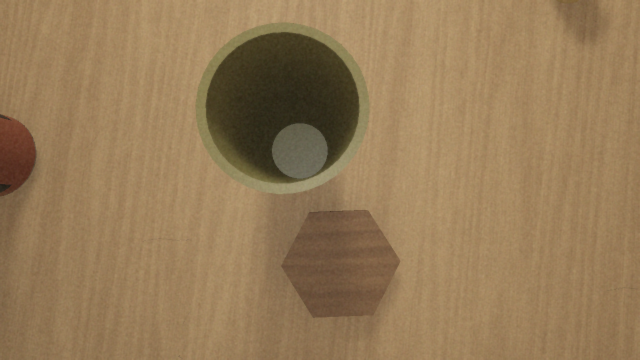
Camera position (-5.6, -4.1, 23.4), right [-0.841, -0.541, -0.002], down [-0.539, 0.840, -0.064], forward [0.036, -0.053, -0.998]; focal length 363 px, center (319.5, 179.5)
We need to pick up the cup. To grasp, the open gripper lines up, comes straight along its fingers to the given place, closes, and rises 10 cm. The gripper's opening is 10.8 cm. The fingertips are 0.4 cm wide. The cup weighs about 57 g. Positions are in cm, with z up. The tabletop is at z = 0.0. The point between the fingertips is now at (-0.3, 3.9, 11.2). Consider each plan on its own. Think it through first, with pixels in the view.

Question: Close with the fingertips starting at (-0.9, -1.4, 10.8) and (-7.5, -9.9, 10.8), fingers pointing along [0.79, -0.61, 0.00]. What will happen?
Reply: Open fingertips: (163, 194) and (455, 91)
Their height above the table: 10.8 cm
Way in: clear.
The fingers overlap it by 1.5 cm from their tips.
They only catch its edge, so the first finger pushes it aside.
Answer: A finger catches its edge, and pushes it aside.

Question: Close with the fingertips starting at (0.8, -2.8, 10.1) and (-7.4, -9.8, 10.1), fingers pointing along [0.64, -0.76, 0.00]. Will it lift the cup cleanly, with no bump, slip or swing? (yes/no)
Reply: Open fingertips: (155, 136) and (445, 99)
Their height above the table: 10.1 cm
Way in: clear.
The fingers overlap it by 2.7 cm from their tips.
Width at the pads: 5.7 cm
Once gripped, the pads press on it about 10° from head-on.
Weight: about 57 g
Center of mass: (294, 136)
The pads can hold that.
Answer: yes

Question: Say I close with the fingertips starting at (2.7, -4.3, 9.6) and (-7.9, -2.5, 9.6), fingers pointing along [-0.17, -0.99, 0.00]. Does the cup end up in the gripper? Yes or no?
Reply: Open fingertips: (141, 80) and (348, 271)
Their height above the table: 9.6 cm
Way in: clear.
The fingers overlap it by 0.2 cm from their tips.
They only catch its edge, so the first finger pushes it aside.
Answer: No

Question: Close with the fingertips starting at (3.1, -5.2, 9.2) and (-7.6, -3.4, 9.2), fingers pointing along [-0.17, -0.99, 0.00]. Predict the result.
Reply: Open fingertips: (153, 61) and (353, 245)
Their height above the table: 9.2 cm
Way in: clear.
The fingers overlap it by 1.0 cm from their tips.
They meet a corner or a slope.
That's too steep for friction to hold.
Answer: It slips out as the fingers close.
